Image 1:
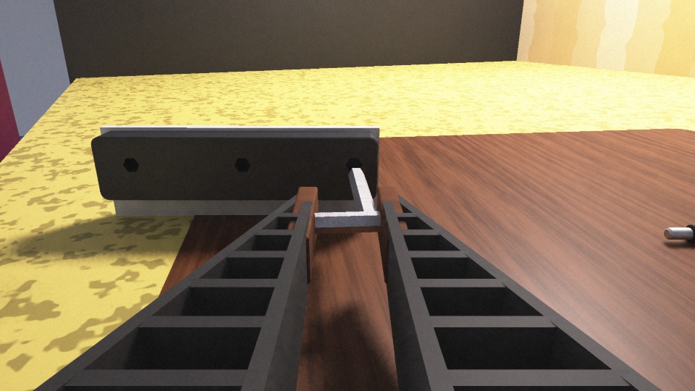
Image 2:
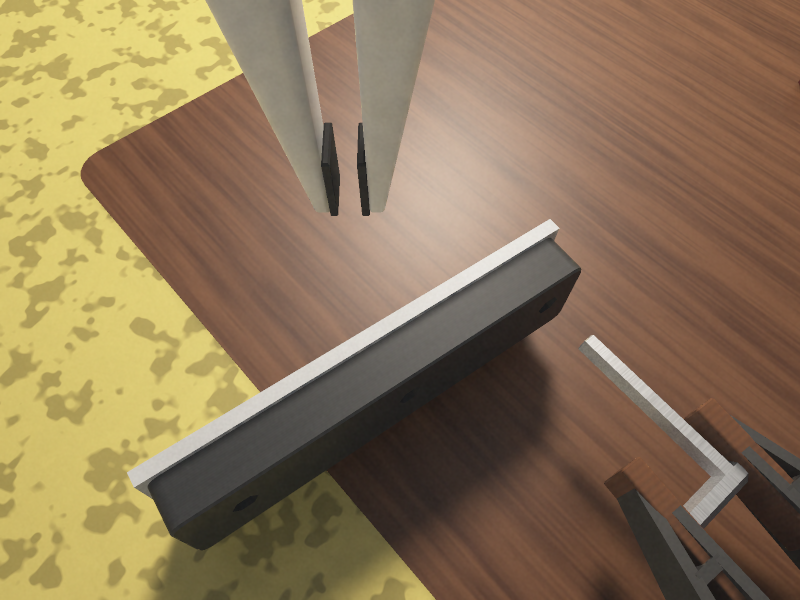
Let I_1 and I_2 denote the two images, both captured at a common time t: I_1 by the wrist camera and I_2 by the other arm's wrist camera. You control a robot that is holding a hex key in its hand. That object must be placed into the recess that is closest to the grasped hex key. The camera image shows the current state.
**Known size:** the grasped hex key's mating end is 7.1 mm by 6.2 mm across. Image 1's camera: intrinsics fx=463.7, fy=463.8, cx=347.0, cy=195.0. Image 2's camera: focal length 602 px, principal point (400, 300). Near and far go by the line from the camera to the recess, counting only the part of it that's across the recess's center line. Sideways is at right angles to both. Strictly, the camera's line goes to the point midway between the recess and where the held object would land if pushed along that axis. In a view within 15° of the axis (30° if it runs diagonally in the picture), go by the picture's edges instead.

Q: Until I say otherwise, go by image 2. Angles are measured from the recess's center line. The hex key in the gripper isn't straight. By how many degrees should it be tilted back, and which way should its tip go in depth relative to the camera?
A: 2°, tip away from the camera
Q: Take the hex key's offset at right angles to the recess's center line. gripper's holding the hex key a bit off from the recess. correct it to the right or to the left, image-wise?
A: to the left
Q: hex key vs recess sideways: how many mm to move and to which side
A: 0.9 mm, left
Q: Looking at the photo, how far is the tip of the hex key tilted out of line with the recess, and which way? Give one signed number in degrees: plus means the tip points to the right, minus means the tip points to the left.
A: -4°
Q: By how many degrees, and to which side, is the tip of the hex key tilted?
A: 4° to the left
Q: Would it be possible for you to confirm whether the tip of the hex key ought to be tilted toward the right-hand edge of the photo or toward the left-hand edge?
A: It ought to be tilted toward the right-hand edge.
